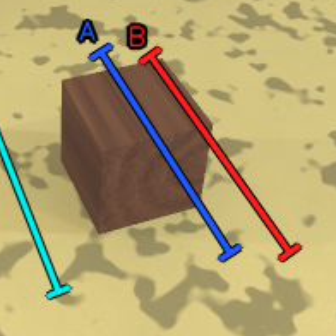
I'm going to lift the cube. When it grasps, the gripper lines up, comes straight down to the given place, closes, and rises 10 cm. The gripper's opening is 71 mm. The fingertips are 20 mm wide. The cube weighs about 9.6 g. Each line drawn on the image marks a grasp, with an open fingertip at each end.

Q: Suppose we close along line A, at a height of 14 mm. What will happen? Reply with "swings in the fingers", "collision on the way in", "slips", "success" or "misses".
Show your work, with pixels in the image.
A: Open fingertips: [101, 52] and [230, 253]
Way in: clear.
The fingers overlap it by 11 mm from their tips.
Width at the pads: 24 mm
Once gripped, the pads press on it head-on.
Weight: about 9.6 g
Center of mass: [131, 144], 6 mm horizontally from the middle of where it's gripped
The pads can hold that.
Answer: success
